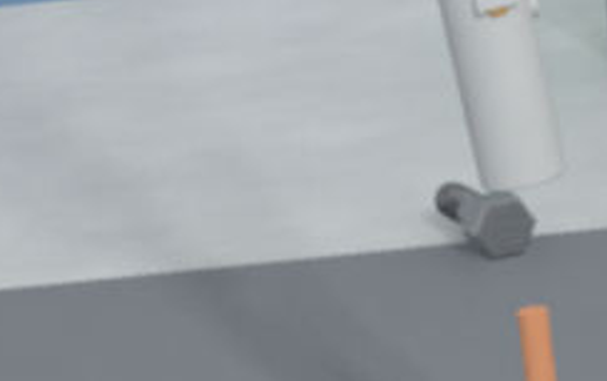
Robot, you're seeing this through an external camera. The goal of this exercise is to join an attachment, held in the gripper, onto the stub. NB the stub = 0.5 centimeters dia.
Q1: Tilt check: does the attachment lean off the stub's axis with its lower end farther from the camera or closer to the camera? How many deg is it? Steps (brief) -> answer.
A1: If it were straight, the attachment would be seen about 76° from end-on
It's seen about 77° from end-on
Its top leans 77 - 76 = 1° farther from the camera, so its lower end points closer to the camera
So: closer, 1 degree
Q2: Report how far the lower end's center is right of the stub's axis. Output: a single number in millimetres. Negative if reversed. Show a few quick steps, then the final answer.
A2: Lower end at [524, 178], stub at [532, 310]
Gap along the axis ≈ 22.9 mm
Pushed straight on, it lands at [540, 314]
Its miss has a component of 7.9 px right
Scale that way ≈ 6.12 px/mm
Offset = 7.9 / 6.12 = 1.3 mm
So: +1.3
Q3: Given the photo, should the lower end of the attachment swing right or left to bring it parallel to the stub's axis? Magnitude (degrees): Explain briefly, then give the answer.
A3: Lower end at [524, 178]
20 mm back along its center line: [497, 58]
If it were straight, that would be at [510, 57]
The difference has a component of 12.8 px left
At about 6.31 px/mm, that's 12.8 / 6.31 = 2.0 mm
Its top leans asin(2.0 / 20) = 6° that way, so its lower end points right
So: left, 6 degrees
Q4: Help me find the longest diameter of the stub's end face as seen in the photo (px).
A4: 30 px
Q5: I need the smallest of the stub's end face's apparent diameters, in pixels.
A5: 9 px
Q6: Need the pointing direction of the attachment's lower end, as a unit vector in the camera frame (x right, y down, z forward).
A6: [0.23, 0.94, 0.24]
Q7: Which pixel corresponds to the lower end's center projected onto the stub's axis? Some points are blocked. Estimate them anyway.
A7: [516, 176]
